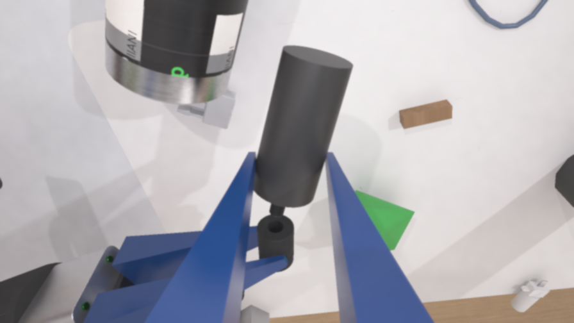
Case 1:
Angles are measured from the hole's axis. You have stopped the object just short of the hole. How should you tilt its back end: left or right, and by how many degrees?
Left, 13°
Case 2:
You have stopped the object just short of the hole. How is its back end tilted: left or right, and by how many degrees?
Right, 13°
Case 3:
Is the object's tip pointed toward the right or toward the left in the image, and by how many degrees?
Toward the left, 13°
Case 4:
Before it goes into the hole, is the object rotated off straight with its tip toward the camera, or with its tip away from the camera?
It's rotated with its tip toward the camera.
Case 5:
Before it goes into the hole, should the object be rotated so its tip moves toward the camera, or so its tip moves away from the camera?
It should be rotated so its tip moves away from the camera.
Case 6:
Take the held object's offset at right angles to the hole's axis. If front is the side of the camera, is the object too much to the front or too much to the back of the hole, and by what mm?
Too much to the front, 1.5 mm.
